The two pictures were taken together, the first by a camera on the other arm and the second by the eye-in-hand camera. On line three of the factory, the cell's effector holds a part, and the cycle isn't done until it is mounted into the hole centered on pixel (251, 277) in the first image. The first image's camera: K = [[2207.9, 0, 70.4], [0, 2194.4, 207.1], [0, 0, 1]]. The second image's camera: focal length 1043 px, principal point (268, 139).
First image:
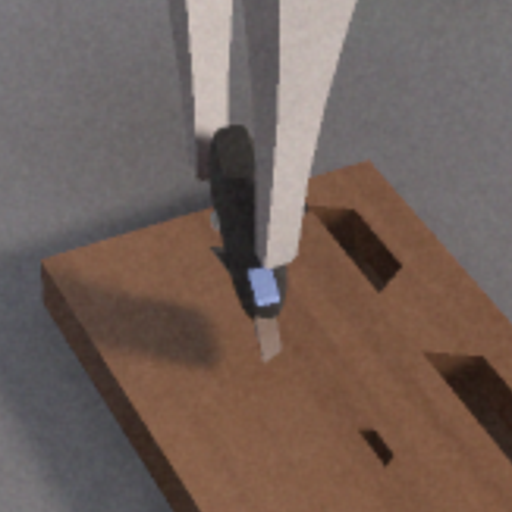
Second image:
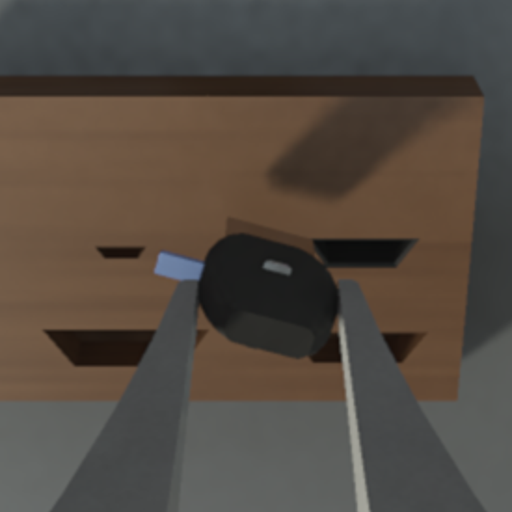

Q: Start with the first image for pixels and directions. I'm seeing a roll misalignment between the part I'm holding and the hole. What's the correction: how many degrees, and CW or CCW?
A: 16° CCW
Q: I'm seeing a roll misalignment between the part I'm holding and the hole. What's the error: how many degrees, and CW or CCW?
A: 16° CW
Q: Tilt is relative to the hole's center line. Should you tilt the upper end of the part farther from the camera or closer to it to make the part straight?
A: farther
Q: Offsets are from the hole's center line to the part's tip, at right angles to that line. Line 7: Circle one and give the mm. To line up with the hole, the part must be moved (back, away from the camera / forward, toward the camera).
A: Back, away from the camera, 14.2 mm
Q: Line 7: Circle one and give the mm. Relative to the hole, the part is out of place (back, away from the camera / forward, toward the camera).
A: Forward, toward the camera, 14.2 mm
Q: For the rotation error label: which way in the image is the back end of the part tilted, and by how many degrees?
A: Left, 7°
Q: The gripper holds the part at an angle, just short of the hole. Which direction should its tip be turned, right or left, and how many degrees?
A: Left, 7 degrees
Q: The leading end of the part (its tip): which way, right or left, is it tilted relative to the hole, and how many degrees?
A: Right, 7°
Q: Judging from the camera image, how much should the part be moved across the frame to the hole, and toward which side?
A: 1.8 mm toward the left
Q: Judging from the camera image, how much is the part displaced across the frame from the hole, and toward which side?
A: 1.8 mm toward the right
